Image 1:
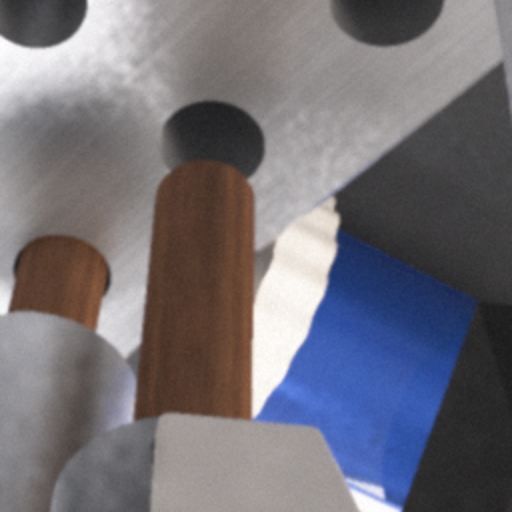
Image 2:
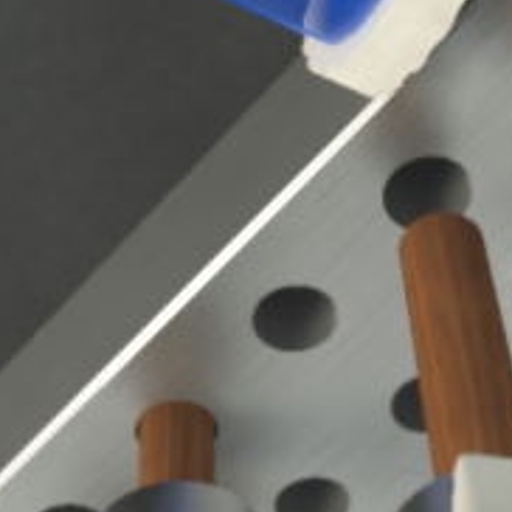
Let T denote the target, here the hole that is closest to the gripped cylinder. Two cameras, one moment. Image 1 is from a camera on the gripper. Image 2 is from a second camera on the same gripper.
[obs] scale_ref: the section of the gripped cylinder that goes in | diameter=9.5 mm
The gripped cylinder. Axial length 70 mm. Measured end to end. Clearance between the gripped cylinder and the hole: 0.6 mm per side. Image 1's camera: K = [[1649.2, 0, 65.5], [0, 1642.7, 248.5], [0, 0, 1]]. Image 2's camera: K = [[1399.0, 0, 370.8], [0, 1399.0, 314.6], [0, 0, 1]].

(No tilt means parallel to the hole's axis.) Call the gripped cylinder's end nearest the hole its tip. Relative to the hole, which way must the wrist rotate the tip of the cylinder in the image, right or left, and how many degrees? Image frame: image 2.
Left, 2 degrees
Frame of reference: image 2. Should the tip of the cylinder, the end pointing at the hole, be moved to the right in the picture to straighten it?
No
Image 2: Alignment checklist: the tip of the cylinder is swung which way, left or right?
right
